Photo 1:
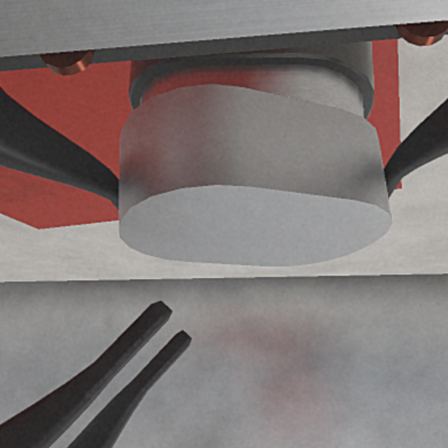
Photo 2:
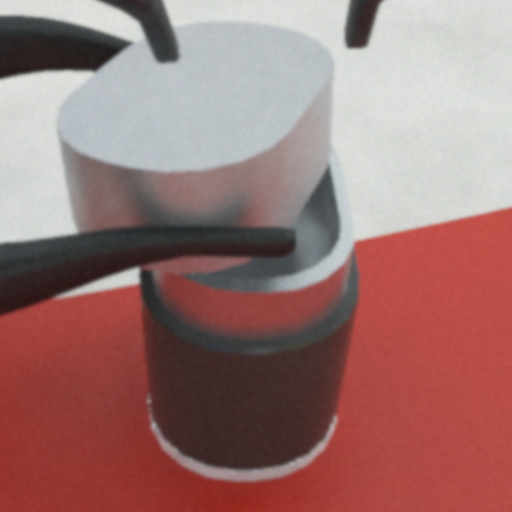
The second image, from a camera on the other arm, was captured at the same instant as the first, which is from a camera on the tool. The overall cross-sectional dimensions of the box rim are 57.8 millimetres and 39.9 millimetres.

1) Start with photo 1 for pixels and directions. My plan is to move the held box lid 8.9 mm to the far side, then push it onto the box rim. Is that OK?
Not yet. Swing the held box lid's back end 4° left and 3° to the far side, pivoting on its leading end. Turn it 25° counterclockwise, as seen from its back end. Then make that move, and slide it straight on.
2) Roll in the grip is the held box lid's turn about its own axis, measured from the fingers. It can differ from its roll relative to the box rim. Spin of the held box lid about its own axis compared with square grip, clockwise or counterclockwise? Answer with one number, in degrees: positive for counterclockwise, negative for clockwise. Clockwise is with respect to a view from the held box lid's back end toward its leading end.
-25
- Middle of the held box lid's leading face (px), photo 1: (252, 153)
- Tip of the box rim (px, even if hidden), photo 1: (251, 158)
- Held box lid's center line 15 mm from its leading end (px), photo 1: (256, 210)
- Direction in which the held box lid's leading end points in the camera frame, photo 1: [-0.07, -0.96, 0.27]
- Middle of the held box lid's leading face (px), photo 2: (207, 176)
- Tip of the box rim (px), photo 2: (250, 190)
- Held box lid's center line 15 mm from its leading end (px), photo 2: (203, 111)
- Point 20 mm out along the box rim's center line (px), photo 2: (254, 108)
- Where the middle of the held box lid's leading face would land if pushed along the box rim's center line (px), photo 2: (206, 188)
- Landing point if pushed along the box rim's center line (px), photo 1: (252, 141)
